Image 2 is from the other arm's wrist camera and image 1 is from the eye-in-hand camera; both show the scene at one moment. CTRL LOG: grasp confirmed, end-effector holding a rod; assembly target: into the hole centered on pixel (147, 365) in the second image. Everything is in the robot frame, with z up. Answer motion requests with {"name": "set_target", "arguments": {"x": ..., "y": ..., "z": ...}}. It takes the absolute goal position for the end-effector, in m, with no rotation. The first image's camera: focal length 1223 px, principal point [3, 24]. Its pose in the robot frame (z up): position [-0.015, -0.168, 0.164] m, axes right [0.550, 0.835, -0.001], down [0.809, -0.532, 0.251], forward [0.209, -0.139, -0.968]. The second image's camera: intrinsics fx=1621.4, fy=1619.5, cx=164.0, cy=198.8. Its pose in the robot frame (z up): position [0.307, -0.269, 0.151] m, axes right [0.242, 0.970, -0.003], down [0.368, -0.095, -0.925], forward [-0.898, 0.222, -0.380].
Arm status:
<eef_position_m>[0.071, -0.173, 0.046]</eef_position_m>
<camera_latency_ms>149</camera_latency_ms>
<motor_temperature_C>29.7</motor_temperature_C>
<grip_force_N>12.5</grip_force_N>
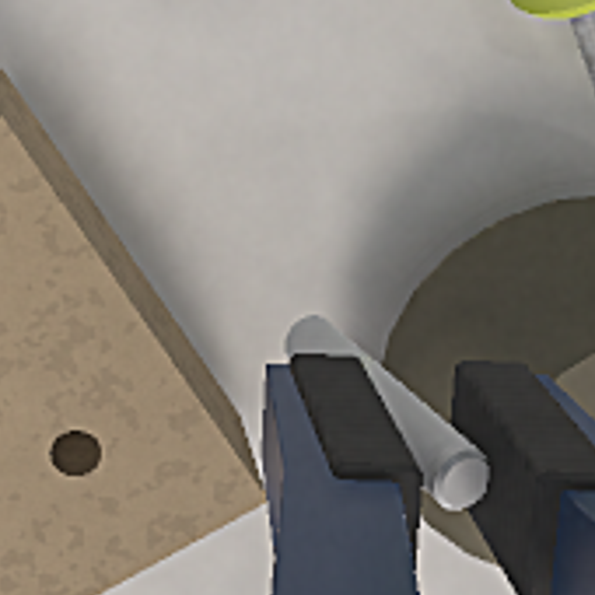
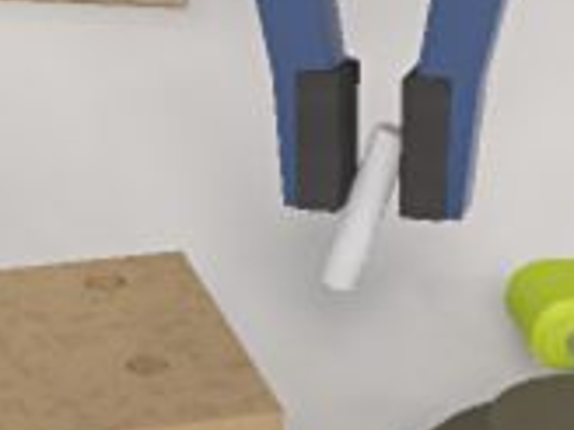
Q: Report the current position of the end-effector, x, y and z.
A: [0.071, -0.173, 0.046]

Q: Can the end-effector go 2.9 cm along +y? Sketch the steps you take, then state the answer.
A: Now at [0.071, -0.173, 0.046]
Move by [0.000, 0.029, 0.000]
x: 0.071 + 0.000 = 0.071
y: -0.173 + 0.029 = -0.144
z: 0.046 + 0.000 = 0.046
Answer: {"name": "set_target", "arguments": {"x": 0.071, "y": -0.144, "z": 0.046}}
